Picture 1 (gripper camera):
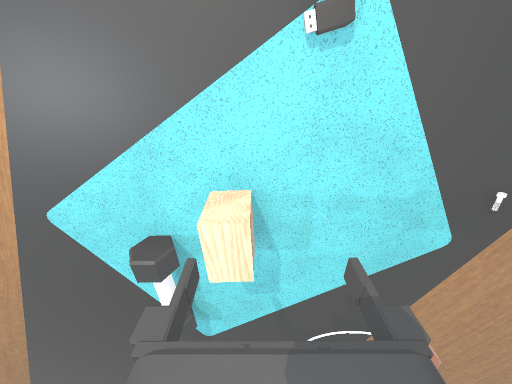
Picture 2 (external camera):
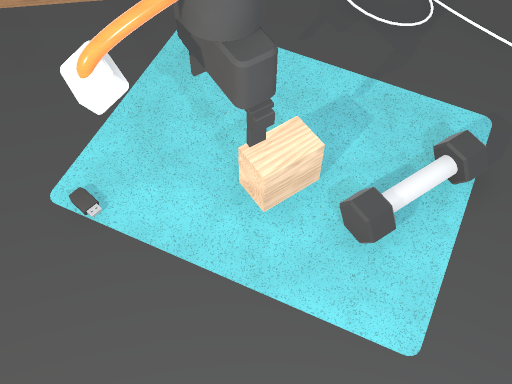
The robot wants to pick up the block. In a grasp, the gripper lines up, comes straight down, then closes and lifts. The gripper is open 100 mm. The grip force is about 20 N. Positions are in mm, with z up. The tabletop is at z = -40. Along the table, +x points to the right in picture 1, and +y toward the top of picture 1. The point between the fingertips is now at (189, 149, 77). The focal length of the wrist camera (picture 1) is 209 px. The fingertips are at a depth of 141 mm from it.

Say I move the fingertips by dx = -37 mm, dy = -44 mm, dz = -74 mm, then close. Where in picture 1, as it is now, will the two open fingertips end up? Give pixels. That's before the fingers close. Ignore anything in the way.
(186, 242) and (278, 242)

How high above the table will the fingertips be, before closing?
44 mm

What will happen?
It's held firmly, and lifts cleanly.

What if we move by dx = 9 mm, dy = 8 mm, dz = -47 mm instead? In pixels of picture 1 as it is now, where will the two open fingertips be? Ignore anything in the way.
(220, 217) and (337, 217)

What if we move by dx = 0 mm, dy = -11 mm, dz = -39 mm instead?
(210, 241) and (326, 241)
